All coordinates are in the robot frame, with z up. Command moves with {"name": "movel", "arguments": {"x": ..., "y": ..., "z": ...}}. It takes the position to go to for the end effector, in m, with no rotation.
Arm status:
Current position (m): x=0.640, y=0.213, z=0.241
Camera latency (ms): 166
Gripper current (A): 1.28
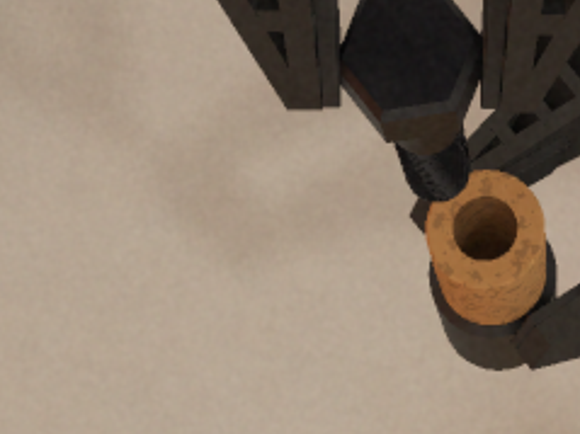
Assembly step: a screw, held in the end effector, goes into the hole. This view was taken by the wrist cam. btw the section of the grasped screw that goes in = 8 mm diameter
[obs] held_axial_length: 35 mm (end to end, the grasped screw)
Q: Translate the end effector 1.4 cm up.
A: {"name": "movel", "arguments": {"x": 0.640, "y": 0.213, "z": 0.255}}

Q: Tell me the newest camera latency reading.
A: 166 ms
